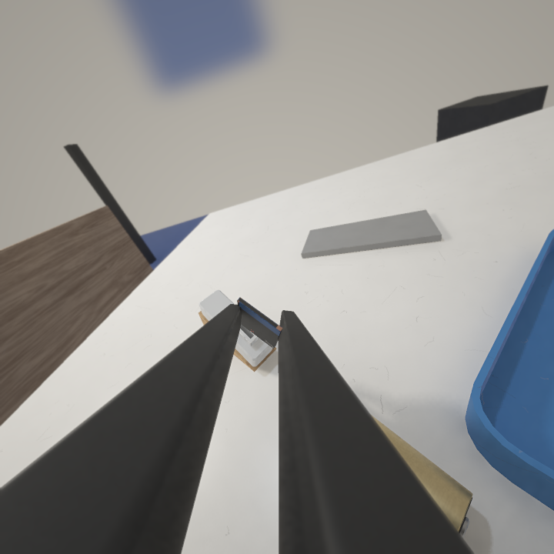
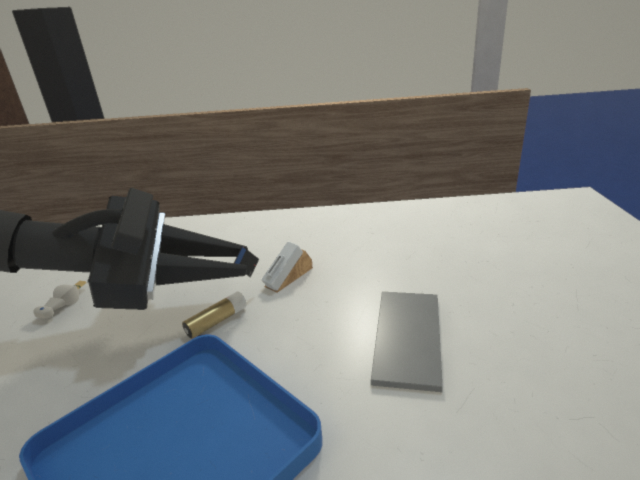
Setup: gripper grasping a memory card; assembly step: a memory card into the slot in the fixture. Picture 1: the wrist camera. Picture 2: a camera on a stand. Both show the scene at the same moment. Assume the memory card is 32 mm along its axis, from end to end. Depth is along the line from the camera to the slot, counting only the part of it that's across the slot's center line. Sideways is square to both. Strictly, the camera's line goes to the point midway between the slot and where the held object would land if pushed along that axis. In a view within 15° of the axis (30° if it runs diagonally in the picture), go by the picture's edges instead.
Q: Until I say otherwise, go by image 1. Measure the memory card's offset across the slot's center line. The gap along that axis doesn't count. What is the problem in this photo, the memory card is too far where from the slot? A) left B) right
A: B
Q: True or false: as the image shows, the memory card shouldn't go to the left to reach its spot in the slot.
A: False
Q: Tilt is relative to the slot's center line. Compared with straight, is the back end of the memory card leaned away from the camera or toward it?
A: Toward the camera
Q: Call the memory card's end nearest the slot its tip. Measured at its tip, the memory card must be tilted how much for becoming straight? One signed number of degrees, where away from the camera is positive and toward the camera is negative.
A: -7°
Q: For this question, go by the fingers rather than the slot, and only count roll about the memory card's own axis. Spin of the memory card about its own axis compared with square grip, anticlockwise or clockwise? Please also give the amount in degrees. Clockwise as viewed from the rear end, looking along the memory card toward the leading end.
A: 31° clockwise
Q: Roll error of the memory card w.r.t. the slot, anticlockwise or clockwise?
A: anticlockwise
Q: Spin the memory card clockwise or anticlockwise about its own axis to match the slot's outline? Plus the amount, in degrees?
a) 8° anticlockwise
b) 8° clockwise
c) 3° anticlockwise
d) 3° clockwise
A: b
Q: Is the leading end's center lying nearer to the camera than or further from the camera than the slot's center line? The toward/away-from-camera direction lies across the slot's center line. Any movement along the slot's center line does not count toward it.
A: nearer
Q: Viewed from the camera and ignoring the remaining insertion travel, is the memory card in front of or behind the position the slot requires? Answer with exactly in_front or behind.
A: in_front
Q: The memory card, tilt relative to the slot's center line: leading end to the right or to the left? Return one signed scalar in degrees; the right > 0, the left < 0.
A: -1
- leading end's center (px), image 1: (257, 334)
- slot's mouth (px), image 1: (239, 324)
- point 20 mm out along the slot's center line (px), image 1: (237, 310)
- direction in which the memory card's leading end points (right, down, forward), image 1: [-0.11, 0.50, 0.86]
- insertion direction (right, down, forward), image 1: [-0.07, 0.59, 0.80]
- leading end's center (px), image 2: (254, 268)
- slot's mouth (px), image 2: (274, 264)
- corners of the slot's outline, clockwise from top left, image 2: (279, 255), (281, 256), (269, 273), (267, 272)
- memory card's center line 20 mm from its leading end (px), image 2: (244, 260)
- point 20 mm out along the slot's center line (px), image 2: (266, 255)
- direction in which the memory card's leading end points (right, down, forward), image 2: [0.46, 0.49, 0.74]
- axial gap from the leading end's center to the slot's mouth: 21.9 mm
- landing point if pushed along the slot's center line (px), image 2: (263, 277)
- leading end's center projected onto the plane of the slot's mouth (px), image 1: (257, 347)
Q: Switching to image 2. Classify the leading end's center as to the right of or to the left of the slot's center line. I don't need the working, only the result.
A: left
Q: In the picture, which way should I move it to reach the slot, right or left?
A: right
